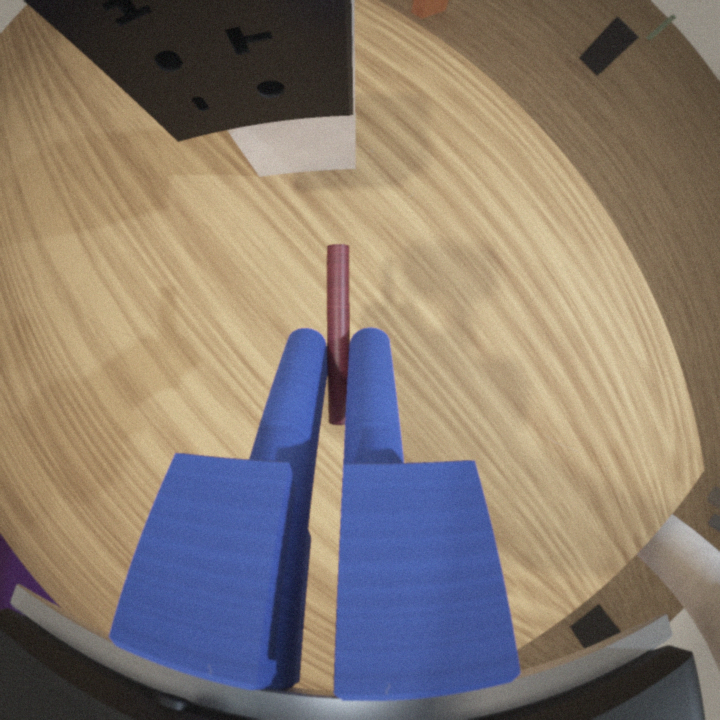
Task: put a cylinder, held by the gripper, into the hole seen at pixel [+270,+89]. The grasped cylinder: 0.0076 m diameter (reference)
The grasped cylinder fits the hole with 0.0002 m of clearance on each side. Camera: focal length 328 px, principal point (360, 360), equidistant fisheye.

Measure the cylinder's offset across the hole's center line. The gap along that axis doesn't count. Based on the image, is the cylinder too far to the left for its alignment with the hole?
No
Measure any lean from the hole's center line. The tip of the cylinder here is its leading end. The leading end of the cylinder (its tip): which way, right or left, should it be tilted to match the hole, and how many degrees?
Left, 1.6°
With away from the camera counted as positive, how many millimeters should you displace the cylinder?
-24.1 mm
